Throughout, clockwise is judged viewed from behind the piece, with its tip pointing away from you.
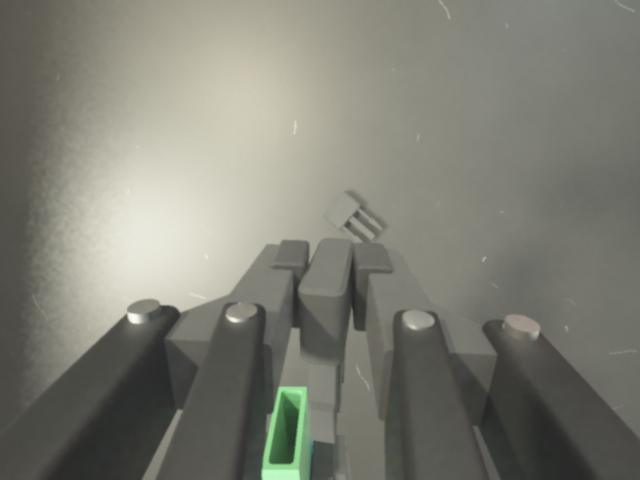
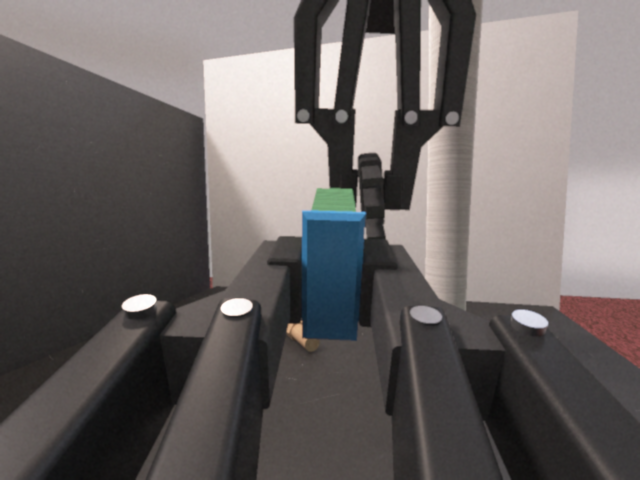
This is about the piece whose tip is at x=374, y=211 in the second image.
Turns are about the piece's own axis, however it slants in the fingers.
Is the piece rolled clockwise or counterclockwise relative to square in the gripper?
Clockwise
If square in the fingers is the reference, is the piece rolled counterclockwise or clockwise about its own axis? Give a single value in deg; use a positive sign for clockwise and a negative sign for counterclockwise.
7
